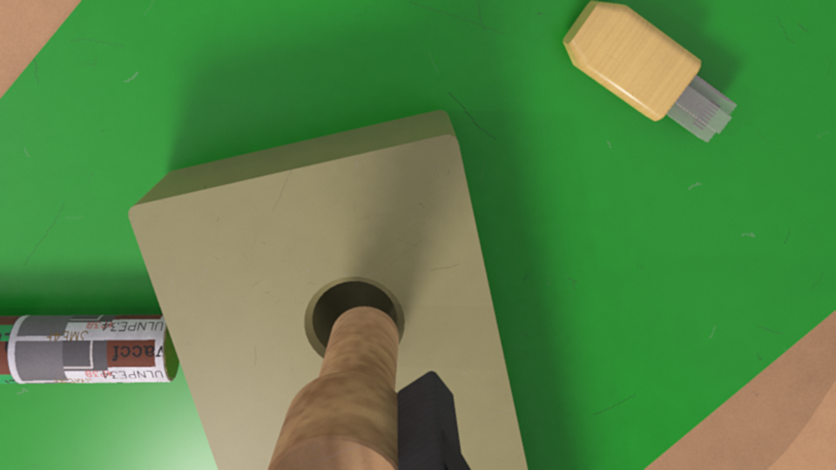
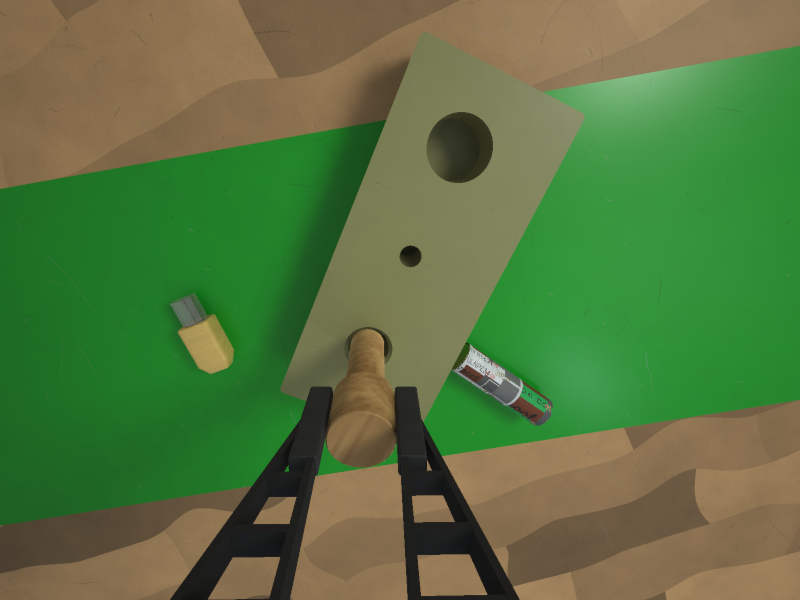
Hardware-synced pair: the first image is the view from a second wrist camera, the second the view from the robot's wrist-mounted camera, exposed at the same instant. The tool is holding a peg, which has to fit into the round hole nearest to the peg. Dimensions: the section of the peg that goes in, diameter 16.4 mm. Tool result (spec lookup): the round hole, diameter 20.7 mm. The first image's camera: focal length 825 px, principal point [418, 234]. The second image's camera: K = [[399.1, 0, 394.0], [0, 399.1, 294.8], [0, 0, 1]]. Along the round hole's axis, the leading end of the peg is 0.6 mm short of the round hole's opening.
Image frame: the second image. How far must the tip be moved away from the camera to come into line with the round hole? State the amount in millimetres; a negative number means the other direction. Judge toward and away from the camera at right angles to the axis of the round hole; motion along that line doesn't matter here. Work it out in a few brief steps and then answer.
The second image: tip at [367, 342], round hole at [368, 349]
The first image: tip at [365, 336], round hole at [354, 323]
Let g be the gap along the axis, d the offset away from the second image's camera, and s the offset to the right in the second image
s ≈ -0.6 mm
In the second image it looks -3.3 mm out along the axis: 0.44 g + 0.9 d = -3.3
In the first image it looks 2.8 mm out along the axis: 0.42 g - 0.72 d + 0.55 s = 2.8
Solving: g = 0.6 mm, d = -4.0 mm
Answer: +4.0

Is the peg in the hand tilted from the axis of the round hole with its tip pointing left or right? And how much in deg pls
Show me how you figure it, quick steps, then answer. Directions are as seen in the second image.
Tip at [367, 342]
50 mm back along its center line: [363, 404]
If it were straight, that would be at [362, 398]
The difference has a component of 1.1 px right
At about 2.62 px/mm, that's 1.1 / 2.62 = 0.4 mm
Its rear end leans asin(0.4 / 50) = 0° that way
Answer: 0°

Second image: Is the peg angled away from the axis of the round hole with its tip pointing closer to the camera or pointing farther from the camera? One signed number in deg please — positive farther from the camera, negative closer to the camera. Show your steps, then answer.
Tip at [367, 342]
50 mm back along its center line: [363, 404]
If it were straight, that would be at [362, 398]
The difference has a component of 6.9 px farther from the camera
At about 2.27 px/mm, that's 6.9 / 2.27 = 3.0 mm
Its rear end leans asin(3.0 / 50) = 3° that way, so its tip points closer to the camera
Answer: -3
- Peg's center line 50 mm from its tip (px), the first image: [346, 441]
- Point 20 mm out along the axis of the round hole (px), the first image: [350, 361]
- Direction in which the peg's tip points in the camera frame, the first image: [0.01, -0.27, 0.96]
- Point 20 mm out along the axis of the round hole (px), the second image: [366, 368]
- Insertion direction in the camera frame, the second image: [-0.03, -0.31, 0.95]
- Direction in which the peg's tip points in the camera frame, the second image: [-0.03, -0.37, 0.93]
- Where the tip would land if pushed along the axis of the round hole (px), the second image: [367, 342]
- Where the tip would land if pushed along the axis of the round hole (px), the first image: [365, 335]

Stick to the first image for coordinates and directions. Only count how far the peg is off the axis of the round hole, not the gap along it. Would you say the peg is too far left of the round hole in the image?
No
